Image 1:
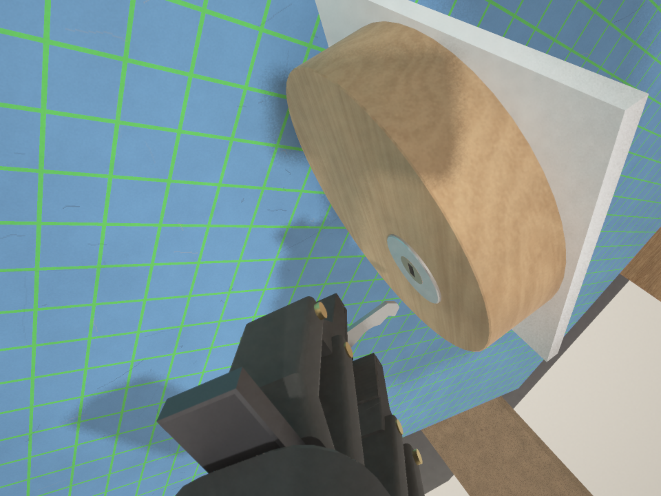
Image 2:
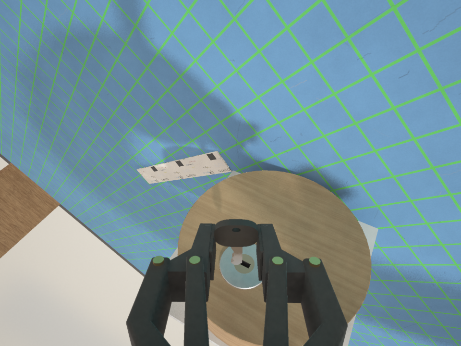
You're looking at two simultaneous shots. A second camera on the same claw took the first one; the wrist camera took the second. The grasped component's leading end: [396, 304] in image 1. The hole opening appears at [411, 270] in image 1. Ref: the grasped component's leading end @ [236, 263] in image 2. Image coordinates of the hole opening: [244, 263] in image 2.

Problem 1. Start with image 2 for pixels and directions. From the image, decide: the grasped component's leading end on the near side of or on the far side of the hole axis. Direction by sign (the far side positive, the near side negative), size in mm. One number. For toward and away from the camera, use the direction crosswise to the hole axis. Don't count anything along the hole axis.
-5.2
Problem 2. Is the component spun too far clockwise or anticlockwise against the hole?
anticlockwise
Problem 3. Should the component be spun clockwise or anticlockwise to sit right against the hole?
clockwise
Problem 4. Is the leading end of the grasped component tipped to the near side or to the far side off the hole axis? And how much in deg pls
0 degrees
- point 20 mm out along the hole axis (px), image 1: [367, 301]
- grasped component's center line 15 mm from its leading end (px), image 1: [363, 328]
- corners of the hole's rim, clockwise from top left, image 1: [407, 262], [412, 267], [415, 277], [410, 272]
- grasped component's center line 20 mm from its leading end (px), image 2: [236, 246]
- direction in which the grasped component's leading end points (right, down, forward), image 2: [0.01, 0.65, 0.76]
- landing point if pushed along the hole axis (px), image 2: [236, 271]
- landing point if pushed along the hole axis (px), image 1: [423, 284]
